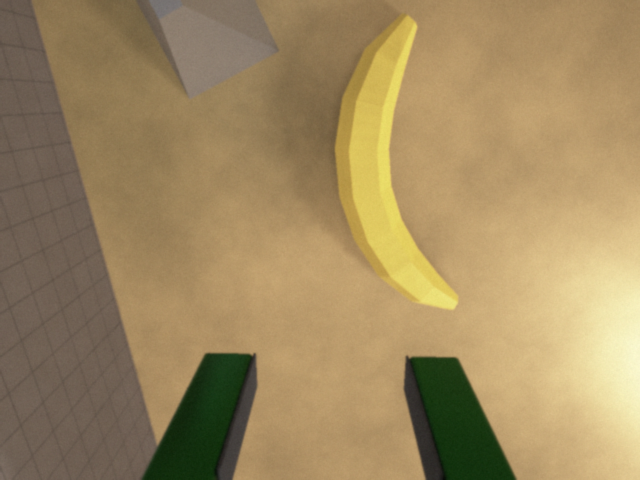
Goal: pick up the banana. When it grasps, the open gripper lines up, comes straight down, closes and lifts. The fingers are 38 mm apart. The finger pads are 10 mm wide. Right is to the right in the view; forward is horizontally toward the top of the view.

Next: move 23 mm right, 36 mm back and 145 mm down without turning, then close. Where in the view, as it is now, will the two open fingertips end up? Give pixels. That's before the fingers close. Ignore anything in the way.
(338, 285) and (404, 286)

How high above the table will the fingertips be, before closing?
8 mm

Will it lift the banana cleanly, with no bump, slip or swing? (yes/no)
no
